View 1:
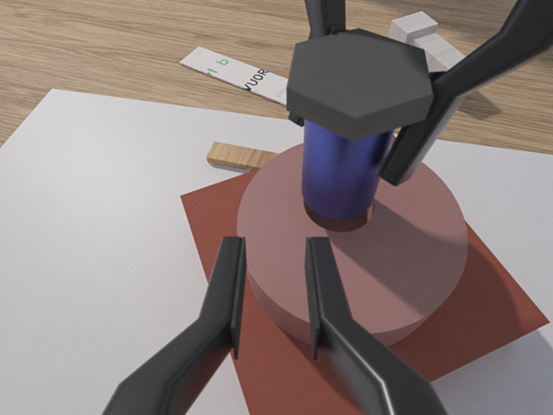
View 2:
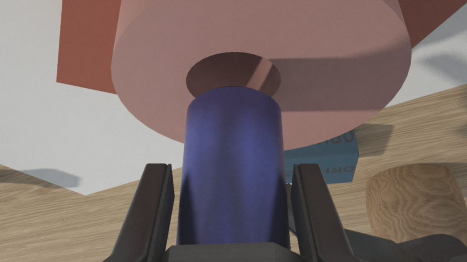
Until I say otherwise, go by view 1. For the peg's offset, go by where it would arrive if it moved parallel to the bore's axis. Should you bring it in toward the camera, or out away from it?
Out away from it

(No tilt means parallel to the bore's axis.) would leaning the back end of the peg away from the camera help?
no

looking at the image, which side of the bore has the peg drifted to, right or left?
left

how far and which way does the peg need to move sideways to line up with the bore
1.2 mm right
